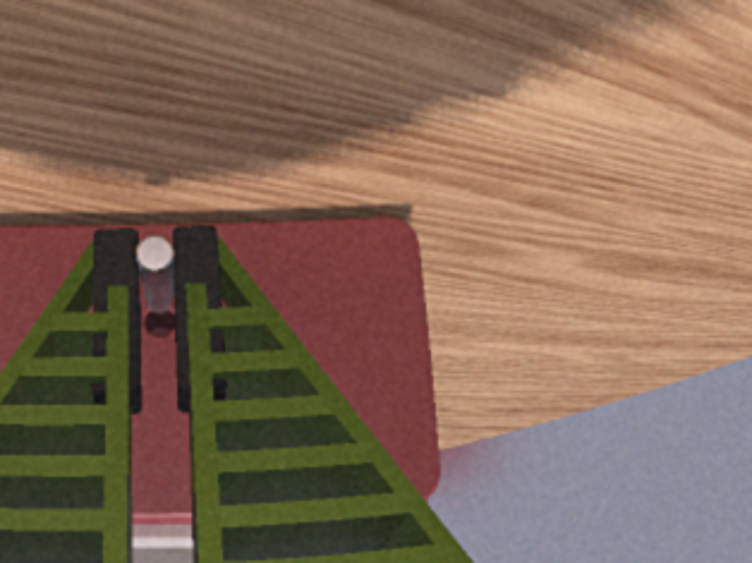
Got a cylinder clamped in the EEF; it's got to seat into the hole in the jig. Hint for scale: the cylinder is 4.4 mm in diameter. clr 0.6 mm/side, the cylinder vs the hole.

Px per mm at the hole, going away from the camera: 5.4
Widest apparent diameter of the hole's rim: 32 px
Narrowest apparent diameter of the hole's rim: 30 px
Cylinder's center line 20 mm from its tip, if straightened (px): (158, 260)
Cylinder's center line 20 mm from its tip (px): (157, 283)
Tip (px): (159, 299)
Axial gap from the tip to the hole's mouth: 16.9 mm
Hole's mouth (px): (160, 321)
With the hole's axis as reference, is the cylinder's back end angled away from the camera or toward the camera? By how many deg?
9 deg toward
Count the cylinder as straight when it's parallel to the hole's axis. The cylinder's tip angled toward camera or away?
away
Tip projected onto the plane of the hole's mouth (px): (160, 326)
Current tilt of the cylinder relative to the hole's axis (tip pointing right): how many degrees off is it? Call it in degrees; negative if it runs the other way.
0
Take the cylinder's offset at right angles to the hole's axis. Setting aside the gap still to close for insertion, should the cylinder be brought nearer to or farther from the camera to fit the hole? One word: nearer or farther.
farther
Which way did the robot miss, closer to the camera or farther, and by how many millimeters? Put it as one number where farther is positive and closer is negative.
-1.0 mm
